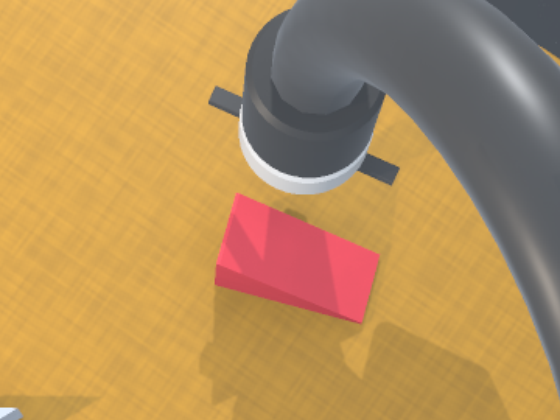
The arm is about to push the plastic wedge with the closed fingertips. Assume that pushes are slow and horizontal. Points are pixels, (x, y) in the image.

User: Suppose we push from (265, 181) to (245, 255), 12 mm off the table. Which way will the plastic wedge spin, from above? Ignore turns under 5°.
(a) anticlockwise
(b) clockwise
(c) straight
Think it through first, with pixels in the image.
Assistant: In the image, it goes mostly down.
The center of mass is at (277, 257).
The push's line passes left of the center of mass.
Pushing down, left of the center of mass, turns it counterclockwise.
Answer: a
